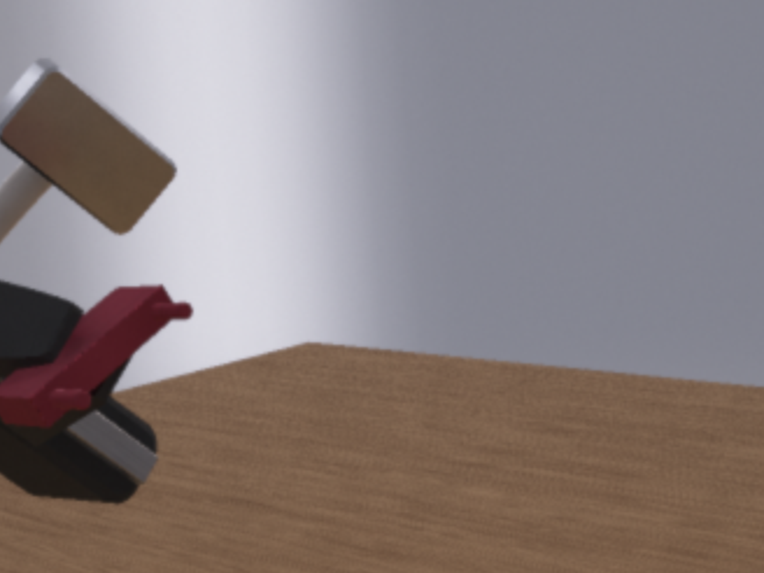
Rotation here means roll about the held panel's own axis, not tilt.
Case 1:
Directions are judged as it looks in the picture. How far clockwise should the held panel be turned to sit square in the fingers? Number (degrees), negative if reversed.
-19
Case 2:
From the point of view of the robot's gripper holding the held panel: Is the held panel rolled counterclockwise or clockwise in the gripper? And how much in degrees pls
counterclockwise, 19°
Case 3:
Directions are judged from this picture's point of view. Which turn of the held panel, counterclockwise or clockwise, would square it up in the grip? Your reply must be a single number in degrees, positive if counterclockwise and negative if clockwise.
19
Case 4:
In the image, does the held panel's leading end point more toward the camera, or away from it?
toward
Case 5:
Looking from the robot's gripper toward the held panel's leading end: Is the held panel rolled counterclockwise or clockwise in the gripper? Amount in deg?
counterclockwise, 19°
